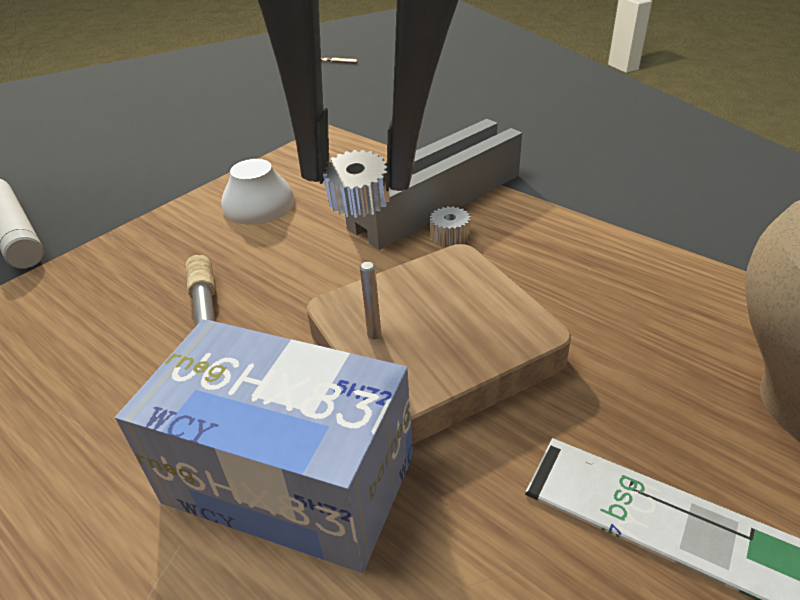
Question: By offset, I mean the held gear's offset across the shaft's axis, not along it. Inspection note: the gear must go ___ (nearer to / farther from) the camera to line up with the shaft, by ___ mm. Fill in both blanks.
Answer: Farther from, 1 mm
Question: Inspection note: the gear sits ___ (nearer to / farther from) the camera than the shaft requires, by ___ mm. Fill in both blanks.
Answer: Nearer to, 1 mm
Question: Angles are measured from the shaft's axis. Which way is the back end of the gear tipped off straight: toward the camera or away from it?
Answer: The back end is tipped toward the camera.
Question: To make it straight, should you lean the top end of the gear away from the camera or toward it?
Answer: away
